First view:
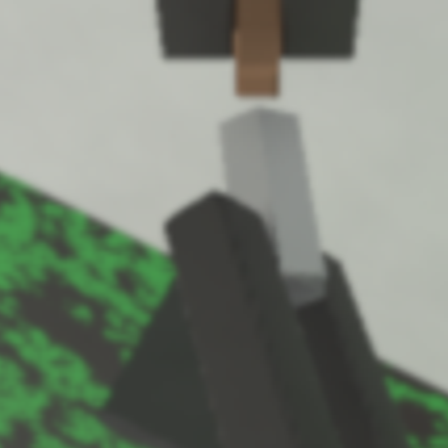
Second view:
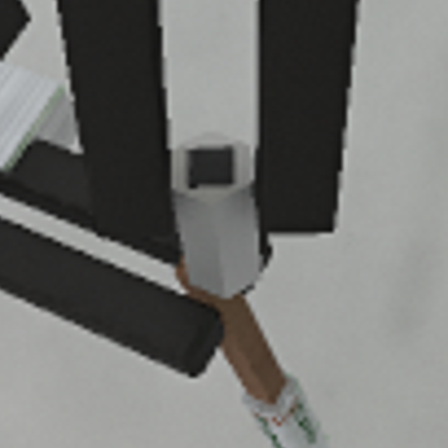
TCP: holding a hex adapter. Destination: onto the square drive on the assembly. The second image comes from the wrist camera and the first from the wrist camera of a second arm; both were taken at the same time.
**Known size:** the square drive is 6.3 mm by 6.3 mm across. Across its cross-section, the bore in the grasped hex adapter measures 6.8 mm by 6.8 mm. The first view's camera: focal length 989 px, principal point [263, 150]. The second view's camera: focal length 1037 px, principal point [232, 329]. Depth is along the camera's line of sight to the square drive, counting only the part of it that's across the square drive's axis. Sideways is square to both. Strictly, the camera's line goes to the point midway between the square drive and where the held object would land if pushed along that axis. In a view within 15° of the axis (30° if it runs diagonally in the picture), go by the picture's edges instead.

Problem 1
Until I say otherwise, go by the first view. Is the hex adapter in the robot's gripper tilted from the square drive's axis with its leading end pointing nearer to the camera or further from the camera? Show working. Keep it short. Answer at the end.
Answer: If it were straight, the hex adapter would be seen about 49° from end-on
It's seen about 56° from end-on
Its rear end leans 56 - 49 = 7° further from the camera, so its leading end points nearer to the camera
=> nearer
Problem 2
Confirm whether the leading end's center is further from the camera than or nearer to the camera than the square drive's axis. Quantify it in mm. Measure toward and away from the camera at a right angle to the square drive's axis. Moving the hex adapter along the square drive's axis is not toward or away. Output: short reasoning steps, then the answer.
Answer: The first view: leading end at [258, 130], square drive at [257, 87]
The second view: leading end at [225, 265], square drive at [196, 260]
Let g be the gap along the axis, d the offset away from the first view's camera, and s the offset to the right in the first view
s ≈ 0.2 mm
In the first view it looks 6.1 mm out along the axis: 0.72 g + 0.69 d = 6.1
In the second view it looks -2.8 mm out along the axis: 0.56 g - 0.69 d + 0.46 s = -2.8
Solving: g = 2.5 mm, d = 6.2 mm
=> further, 6.2 mm
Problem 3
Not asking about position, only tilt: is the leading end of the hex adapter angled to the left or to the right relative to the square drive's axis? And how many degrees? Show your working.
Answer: Leading end at [258, 130]
10 mm back along its center line: [267, 191]
If it were straight, that would be at [258, 186]
The difference has a component of 9.0 px to the right
At about 7.39 px/mm, that's 9.0 / 7.39 = 1.2 mm
Its rear end leans asin(1.2 / 10) = 7° that way, so its leading end points to the left
=> left, 7 degrees
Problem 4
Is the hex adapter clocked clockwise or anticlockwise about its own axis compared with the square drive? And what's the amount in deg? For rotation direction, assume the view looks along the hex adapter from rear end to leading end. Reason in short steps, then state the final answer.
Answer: Across its leading end, its midline runs from [223, 146] to [295, 114]
Matched to the square drive, that would run from [216, 134] to [301, 126]
So it's rolled about 32° anticlockwise
=> anticlockwise, 32 degrees
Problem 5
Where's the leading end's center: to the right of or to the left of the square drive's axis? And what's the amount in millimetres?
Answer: right, 0.2 mm
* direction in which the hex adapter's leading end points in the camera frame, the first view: [-0.12, -0.84, 0.54]
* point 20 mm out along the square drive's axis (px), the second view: [158, 193]
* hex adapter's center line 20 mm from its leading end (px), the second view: [213, 188]
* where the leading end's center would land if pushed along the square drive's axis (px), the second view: [229, 272]
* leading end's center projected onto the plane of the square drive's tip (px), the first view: [258, 117]
